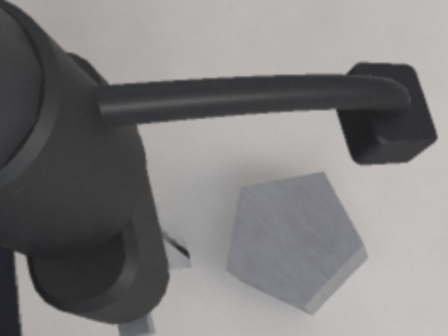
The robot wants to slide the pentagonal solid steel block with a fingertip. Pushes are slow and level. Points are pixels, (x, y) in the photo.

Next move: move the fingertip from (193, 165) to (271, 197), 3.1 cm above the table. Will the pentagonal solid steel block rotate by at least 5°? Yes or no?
Yes
